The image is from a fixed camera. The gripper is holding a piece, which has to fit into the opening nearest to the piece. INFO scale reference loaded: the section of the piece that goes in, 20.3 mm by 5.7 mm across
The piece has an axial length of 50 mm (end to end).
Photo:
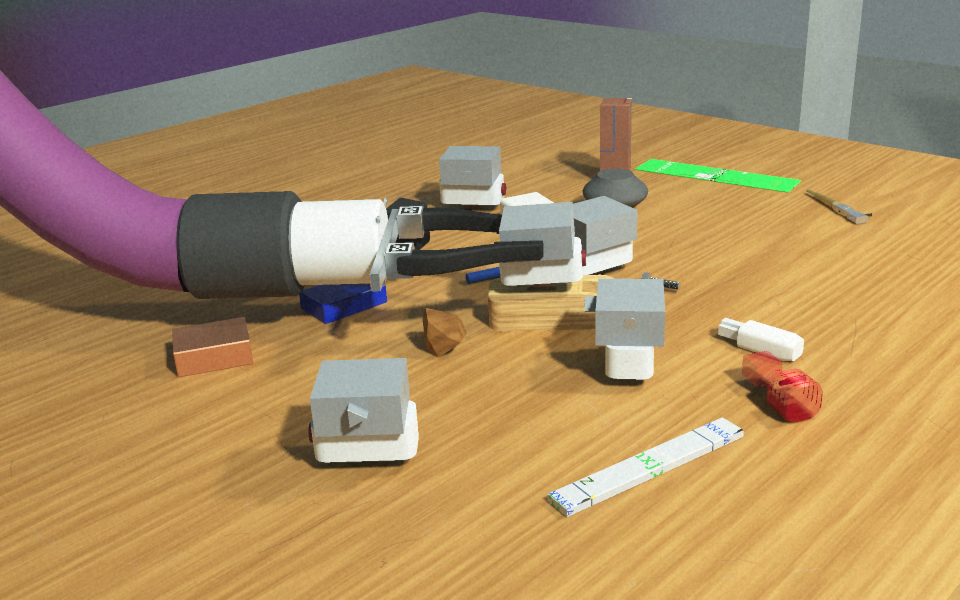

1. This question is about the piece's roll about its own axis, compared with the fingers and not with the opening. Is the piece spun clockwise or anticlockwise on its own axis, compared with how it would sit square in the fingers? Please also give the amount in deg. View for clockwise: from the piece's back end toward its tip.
4° clockwise
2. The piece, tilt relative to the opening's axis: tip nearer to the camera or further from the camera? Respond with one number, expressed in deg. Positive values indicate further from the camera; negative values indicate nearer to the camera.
3
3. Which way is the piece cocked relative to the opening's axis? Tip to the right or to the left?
Right
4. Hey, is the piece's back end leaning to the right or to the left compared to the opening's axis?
Left
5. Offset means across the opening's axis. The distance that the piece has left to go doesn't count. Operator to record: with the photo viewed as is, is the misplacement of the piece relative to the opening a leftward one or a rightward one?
Rightward
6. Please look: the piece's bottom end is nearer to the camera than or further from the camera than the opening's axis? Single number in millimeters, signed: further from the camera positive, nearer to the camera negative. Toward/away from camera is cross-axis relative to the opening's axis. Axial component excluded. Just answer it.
-1.5
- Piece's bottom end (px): [543, 285]
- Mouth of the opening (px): [541, 288]
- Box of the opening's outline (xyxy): [526, 286, 557, 290]
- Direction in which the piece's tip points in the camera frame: [0.12, 0.88, 0.46]
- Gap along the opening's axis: 3.1 mm
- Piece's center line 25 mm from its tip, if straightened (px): [542, 250]
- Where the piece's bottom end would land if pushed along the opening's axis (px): [543, 289]
